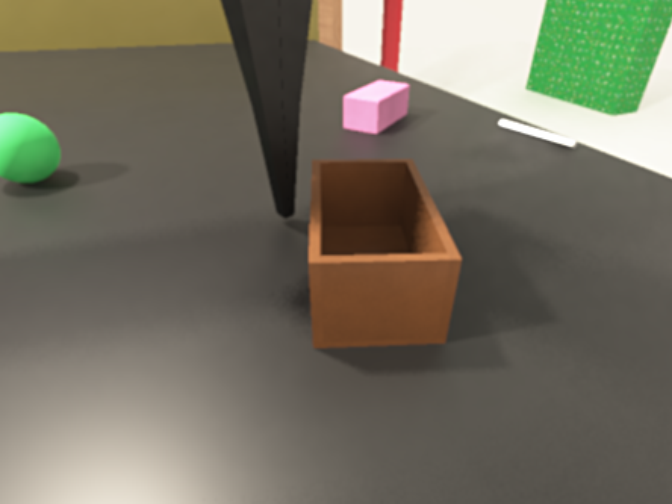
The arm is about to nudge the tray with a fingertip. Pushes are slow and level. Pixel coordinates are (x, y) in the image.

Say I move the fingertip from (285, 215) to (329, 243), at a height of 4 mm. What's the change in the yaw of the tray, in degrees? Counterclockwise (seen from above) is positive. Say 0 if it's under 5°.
-16
